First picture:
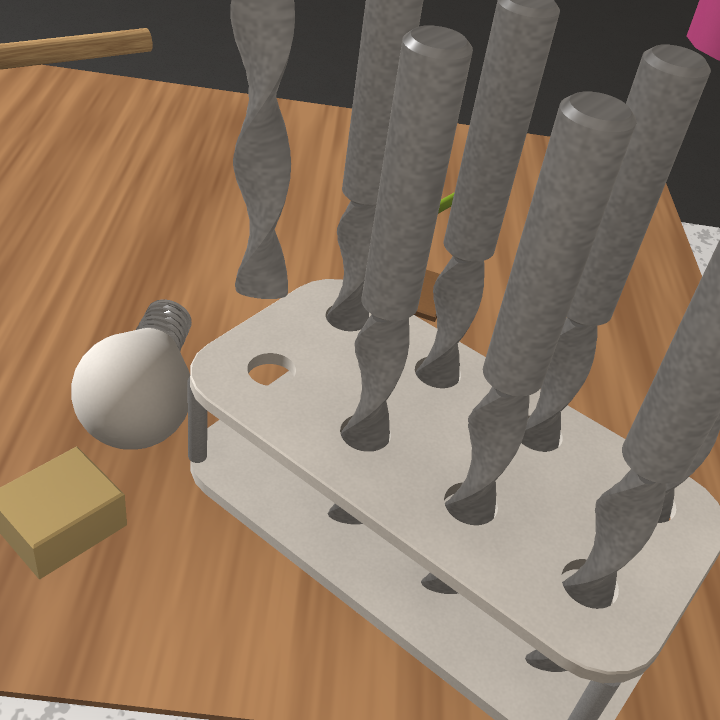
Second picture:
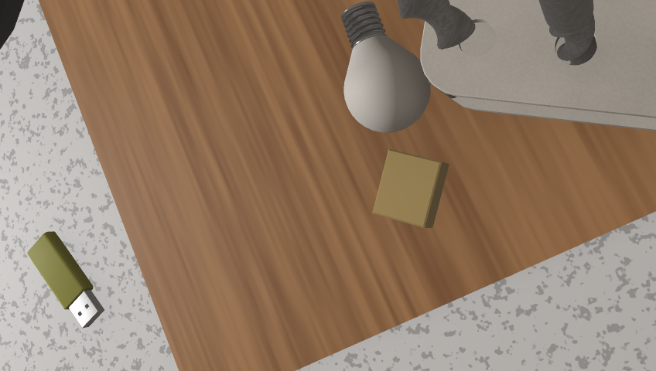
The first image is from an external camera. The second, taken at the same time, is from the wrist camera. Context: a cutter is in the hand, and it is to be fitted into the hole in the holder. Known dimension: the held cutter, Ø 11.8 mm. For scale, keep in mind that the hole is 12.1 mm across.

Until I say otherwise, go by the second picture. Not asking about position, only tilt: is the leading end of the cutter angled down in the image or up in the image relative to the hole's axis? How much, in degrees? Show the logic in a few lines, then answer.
Leading end at (456, 35)
20 mm back along its center line: (434, 14)
If it were straight, that would be at (440, 16)
The difference has a component of 3.0 px up in the image
At about 3.87 px/mm, that's 3.0 / 3.87 = 0.8 mm
Its upper end leans asin(0.8 / 20) = 2° that way, so its leading end points down in the image
Final answer: down, 2 degrees
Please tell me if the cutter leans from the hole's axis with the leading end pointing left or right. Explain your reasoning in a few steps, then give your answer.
Leading end at (456, 35)
20 mm back along its center line: (434, 14)
If it were straight, that would be at (440, 16)
The difference has a component of 6.2 px left
At about 3.88 px/mm, that's 6.2 / 3.88 = 1.6 mm
Its upper end leans asin(1.6 / 20) = 5° that way, so its leading end points right
Final answer: right
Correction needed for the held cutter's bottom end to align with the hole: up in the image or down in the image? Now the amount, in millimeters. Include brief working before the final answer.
Leading end at (456, 35), hole at (476, 38)
Gap along the axis ≈ 27.5 mm
Pushed straight in, it lands at (474, 56)
Its miss has a component of 17.9 px down in the image
Scale that way ≈ 3.12 px/mm
Offset = 17.9 / 3.12 = 5.7 mm
Final answer: up, 5.7 mm
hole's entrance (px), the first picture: (271, 369)
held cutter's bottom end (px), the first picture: (261, 292)
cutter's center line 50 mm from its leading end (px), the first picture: (262, 72)
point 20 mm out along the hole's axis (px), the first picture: (276, 306)
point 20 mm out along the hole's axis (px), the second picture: (464, 21)
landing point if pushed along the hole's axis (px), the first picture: (256, 380)
